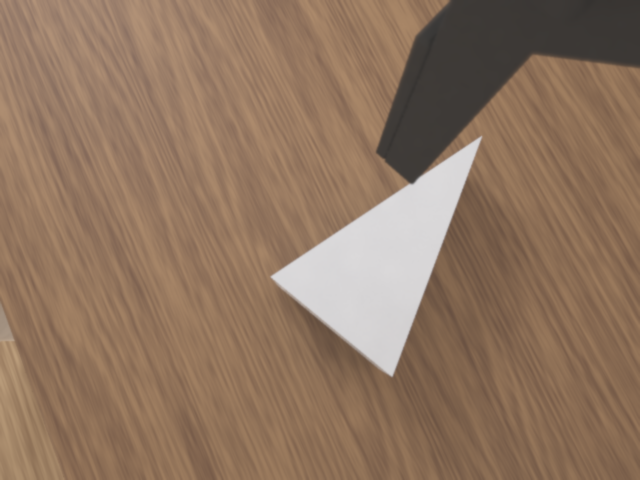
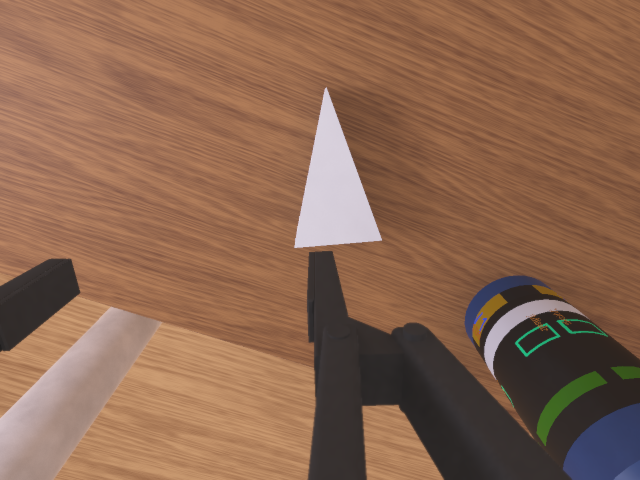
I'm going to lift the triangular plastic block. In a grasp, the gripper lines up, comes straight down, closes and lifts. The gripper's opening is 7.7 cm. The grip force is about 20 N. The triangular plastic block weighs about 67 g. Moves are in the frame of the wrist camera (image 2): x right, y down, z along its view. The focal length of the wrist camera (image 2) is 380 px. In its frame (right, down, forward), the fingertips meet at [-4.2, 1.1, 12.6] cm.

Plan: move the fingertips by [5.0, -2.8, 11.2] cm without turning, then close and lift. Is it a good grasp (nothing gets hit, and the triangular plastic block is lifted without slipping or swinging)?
Yes

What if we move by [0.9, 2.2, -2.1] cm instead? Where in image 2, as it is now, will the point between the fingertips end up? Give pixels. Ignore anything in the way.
[201, 358]

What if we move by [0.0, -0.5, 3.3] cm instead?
[219, 252]

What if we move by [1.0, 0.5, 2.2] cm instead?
[238, 281]

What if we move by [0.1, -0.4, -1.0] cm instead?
[185, 263]
